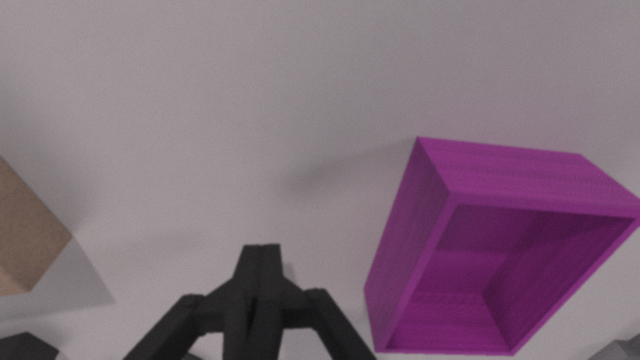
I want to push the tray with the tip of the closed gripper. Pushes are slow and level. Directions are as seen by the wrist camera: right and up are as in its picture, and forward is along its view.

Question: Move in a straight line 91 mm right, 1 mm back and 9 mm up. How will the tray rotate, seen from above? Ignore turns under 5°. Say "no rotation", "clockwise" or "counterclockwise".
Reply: clockwise

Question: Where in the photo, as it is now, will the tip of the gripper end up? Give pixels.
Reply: (483, 234)
